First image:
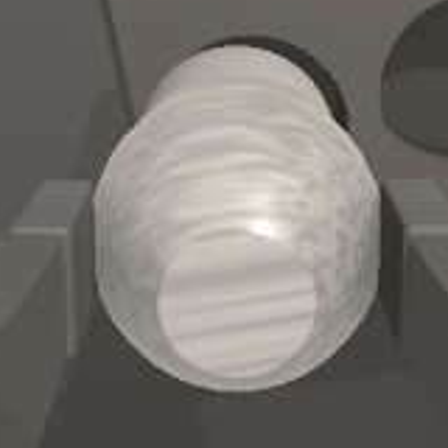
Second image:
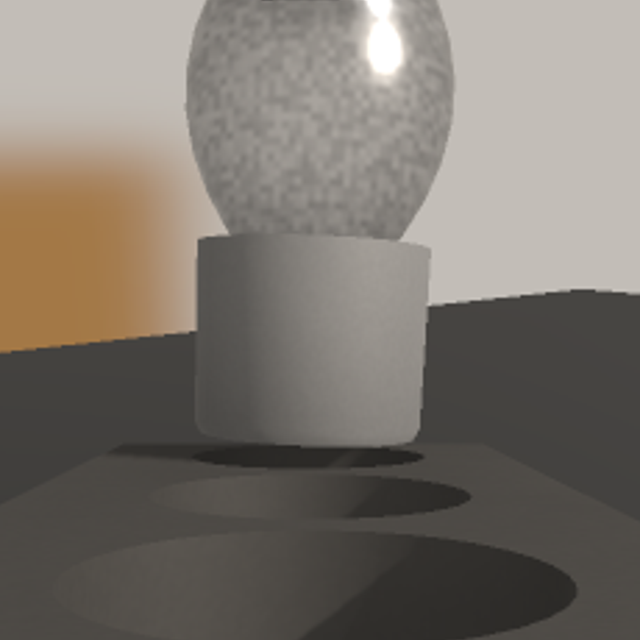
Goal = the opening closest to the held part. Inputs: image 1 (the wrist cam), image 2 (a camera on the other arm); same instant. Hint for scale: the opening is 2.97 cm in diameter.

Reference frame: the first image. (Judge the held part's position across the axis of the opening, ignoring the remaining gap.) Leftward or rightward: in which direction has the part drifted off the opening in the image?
Leftward

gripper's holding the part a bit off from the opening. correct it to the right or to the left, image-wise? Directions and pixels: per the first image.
to the right

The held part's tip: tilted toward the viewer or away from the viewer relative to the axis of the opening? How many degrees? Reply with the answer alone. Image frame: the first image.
away, 2°

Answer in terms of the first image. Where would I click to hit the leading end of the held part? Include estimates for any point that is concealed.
(236, 140)

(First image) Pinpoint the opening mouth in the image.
(250, 131)

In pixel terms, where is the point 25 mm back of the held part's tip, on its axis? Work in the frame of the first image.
(236, 190)

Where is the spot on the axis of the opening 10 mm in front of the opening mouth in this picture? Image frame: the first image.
(250, 151)

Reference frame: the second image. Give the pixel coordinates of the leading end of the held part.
(306, 434)

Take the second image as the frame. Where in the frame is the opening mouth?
(308, 455)

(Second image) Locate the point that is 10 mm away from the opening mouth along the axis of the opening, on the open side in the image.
(308, 376)

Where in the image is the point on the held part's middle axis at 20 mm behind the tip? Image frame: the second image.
(313, 273)

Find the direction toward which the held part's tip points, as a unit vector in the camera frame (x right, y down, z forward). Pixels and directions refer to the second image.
[-0.04, 0.97, 0.23]

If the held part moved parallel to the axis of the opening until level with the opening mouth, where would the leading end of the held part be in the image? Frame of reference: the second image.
(306, 454)

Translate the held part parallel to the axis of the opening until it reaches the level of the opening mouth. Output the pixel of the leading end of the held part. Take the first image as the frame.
(236, 135)

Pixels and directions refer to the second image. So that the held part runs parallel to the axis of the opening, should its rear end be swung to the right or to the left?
left

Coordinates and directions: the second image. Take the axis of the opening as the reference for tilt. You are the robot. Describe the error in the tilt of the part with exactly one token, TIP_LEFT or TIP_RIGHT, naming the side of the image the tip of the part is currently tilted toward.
TIP_LEFT
